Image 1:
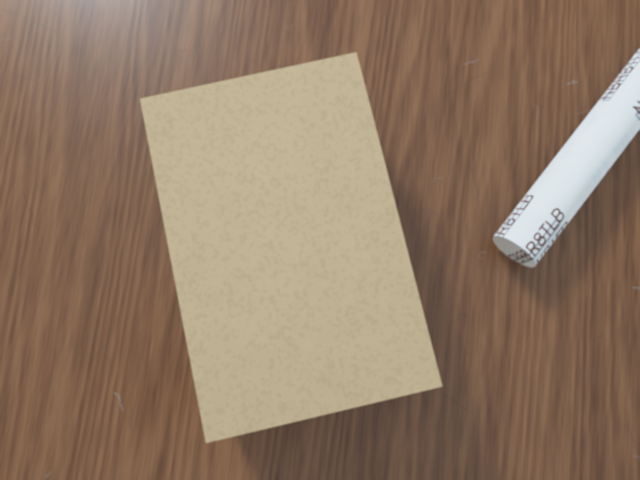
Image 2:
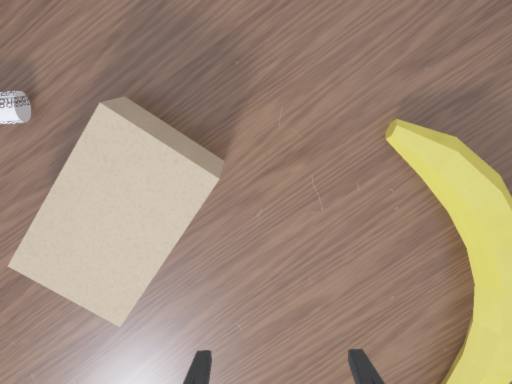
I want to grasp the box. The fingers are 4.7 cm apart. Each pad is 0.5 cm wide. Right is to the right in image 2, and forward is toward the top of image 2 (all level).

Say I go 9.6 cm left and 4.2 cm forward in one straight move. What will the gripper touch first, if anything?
Nothing
